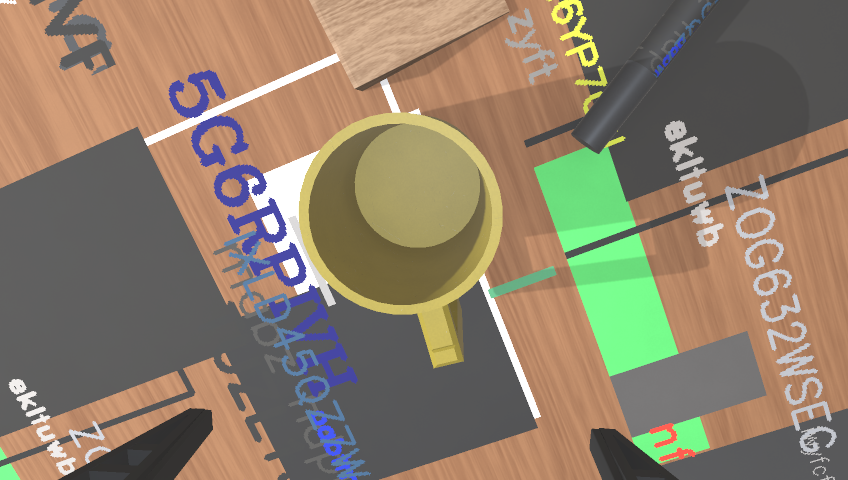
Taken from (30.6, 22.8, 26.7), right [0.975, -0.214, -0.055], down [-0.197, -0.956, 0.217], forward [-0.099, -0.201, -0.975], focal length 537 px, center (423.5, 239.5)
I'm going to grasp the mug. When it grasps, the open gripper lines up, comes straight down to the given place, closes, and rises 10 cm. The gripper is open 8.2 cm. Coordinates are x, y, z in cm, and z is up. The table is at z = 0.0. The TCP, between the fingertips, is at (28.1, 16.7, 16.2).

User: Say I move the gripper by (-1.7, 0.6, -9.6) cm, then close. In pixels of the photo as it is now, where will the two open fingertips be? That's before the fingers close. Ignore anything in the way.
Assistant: (275, 280) and (483, 287)

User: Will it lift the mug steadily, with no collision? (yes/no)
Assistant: yes
